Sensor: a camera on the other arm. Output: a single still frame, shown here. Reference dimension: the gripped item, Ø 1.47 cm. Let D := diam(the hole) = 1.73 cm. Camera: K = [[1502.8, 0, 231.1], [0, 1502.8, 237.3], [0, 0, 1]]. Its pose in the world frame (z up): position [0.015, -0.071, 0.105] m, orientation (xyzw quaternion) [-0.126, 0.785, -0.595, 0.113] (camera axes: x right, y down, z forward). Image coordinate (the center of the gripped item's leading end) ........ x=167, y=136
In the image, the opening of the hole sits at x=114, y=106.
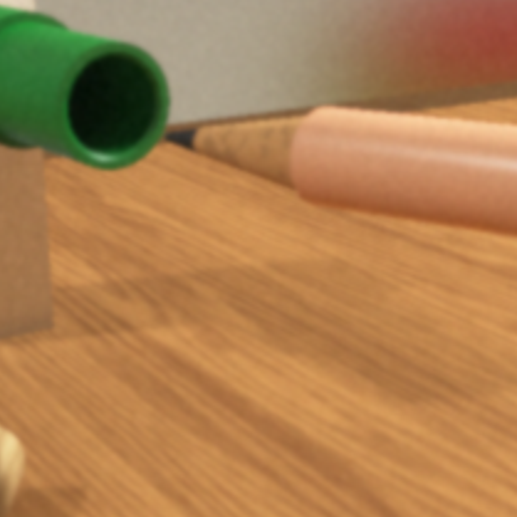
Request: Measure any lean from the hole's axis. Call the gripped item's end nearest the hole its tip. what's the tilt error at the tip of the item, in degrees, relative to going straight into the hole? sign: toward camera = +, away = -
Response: +11.2°
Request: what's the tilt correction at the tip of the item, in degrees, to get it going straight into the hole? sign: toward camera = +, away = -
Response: -11.2°
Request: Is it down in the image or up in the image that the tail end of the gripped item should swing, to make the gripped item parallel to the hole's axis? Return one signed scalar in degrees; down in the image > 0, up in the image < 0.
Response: 6.6
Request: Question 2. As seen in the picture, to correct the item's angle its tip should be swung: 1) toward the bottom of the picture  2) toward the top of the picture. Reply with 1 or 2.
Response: 2
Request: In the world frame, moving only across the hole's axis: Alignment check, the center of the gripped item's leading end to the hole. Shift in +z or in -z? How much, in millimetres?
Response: +z, 3.3 mm
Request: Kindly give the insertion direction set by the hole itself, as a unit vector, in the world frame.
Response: [0.79, -0.62, 0.00]
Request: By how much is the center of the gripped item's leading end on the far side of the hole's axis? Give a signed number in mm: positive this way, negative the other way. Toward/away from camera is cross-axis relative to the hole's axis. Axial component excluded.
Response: 3.4
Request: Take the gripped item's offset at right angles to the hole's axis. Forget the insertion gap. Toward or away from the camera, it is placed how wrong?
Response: Too far away from the camera
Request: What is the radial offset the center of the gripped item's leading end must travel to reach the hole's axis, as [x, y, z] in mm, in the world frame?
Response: [1.4, 1.8, 3.3]
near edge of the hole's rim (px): x=70, y=93
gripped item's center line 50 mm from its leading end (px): x=407, y=167
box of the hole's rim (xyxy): [68, 56, 157, 156]
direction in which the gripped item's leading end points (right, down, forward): [-0.71, -0.13, 0.69]
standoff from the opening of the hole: 13.9 mm
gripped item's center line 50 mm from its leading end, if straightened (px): x=350, y=193
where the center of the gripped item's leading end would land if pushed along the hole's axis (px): x=126, y=124
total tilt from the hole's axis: 13.0 deg
